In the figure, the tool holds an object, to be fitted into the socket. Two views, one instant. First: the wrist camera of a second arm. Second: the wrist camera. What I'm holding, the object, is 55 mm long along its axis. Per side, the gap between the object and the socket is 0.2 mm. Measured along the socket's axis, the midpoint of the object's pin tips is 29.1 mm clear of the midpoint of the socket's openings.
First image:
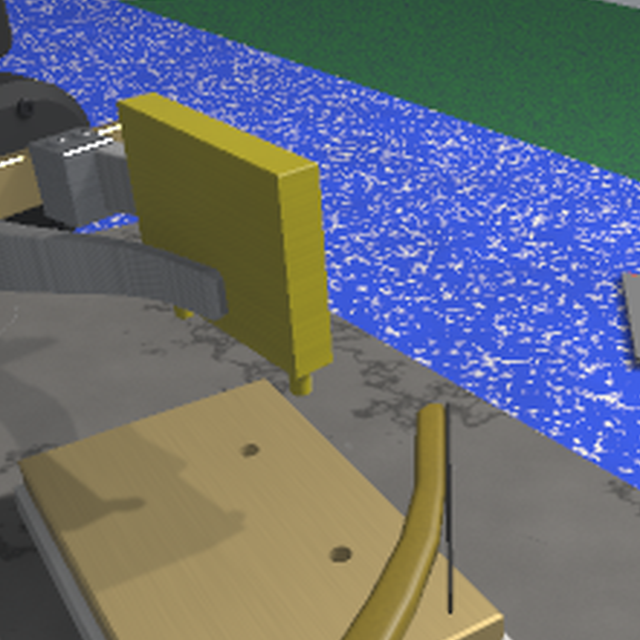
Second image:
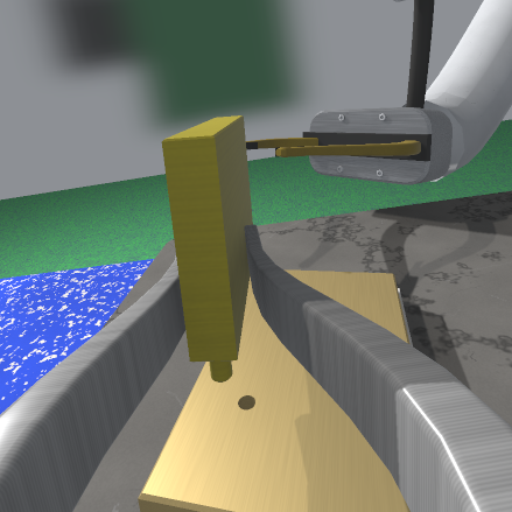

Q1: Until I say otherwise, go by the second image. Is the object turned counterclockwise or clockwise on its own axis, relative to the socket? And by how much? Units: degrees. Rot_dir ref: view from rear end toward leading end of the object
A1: 10° counterclockwise
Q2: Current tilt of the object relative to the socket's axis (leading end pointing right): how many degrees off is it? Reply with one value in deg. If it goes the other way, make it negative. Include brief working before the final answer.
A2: Leading end at [233, 315]
50 mm back along its center line: [216, 141]
If it were straight, that would be at [214, 142]
The difference has a component of 1.7 px right
At about 3.87 px/mm, that's 1.7 / 3.87 = 0.4 mm
Its rear end leans asin(0.4 / 50) = 0° that way
Answer: 0
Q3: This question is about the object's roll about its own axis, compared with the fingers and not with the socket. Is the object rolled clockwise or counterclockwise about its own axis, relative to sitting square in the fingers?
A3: clockwise
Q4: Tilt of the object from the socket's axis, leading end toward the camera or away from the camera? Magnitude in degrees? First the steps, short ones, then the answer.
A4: If it were straight, the object would be seen about 57° from end-on
It's seen about 58° from end-on
Its rear end leans 58 - 57 = 1° away from the camera, so its leading end points toward the camera
Answer: 1° toward
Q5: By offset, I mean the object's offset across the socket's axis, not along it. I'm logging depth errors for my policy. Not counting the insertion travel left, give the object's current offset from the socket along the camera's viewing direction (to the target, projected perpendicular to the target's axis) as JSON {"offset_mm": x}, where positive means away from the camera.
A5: {"offset_mm": -22.1}
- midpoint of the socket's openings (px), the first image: [291, 498]
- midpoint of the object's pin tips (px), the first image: [239, 351]
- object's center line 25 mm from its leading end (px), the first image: [227, 257]
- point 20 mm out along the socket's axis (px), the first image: [283, 430]
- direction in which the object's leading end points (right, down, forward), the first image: [0.00, 0.81, 0.58]
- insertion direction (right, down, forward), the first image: [0.02, 0.83, 0.56]
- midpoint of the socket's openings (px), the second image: [263, 348]
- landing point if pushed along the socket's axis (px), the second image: [243, 401]
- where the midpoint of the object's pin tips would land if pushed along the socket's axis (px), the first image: [253, 449]
